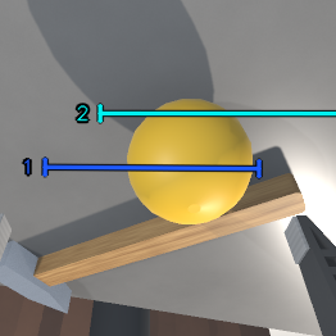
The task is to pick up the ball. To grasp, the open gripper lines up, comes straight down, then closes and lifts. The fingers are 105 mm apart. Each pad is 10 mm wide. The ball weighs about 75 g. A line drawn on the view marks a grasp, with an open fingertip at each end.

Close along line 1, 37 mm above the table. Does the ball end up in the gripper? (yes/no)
yes
